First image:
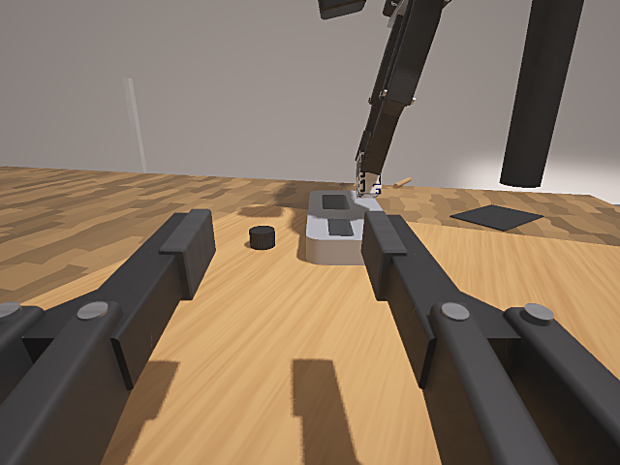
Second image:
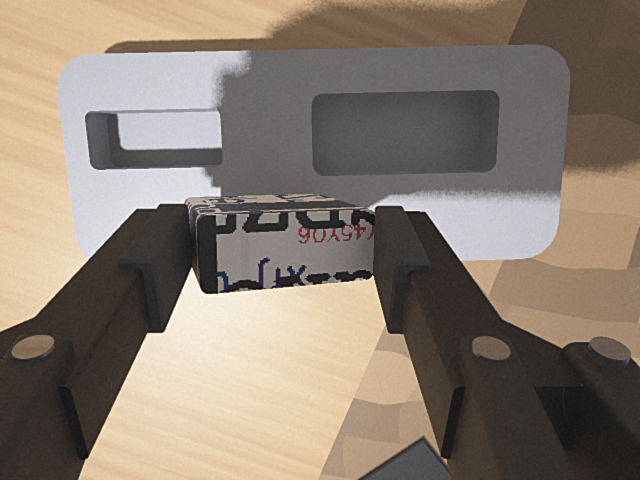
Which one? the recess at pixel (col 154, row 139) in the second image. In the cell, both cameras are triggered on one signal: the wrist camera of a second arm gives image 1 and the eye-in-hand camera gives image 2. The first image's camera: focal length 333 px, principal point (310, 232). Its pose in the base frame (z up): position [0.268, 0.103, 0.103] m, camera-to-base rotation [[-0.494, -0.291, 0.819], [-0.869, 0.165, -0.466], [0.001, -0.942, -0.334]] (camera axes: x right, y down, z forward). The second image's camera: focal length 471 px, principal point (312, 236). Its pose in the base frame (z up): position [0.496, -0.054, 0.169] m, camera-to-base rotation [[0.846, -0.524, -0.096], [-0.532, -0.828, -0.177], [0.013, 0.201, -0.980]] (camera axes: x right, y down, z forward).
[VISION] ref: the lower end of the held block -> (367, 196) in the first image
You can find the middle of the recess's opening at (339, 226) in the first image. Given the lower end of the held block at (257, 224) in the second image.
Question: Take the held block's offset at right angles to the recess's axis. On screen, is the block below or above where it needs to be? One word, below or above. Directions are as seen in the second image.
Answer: below

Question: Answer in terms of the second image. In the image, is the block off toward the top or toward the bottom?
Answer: Bottom

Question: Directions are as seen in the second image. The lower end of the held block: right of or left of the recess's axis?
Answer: right

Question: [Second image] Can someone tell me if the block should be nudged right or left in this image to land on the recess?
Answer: It should be nudged left.

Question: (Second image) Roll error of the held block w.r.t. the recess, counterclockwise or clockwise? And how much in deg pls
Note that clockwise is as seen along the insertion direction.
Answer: 2.1 degrees clockwise

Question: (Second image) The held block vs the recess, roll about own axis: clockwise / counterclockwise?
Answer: clockwise

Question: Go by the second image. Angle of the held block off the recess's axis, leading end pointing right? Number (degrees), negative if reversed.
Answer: -18.8

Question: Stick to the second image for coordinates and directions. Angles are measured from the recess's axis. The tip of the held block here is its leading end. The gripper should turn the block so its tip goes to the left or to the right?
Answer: So the tip goes to the right.
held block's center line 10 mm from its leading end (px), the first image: (367, 183)
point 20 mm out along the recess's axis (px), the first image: (340, 200)
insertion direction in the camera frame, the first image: [0.00, 0.94, 0.33]
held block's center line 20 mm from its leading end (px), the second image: (276, 238)
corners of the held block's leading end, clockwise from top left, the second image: (183, 197), (323, 193), (322, 249), (186, 258)
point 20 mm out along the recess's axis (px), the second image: (129, 139)
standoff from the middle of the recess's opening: 15.7 mm
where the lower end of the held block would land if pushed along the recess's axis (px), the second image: (262, 215)
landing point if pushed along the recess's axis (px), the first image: (366, 214)
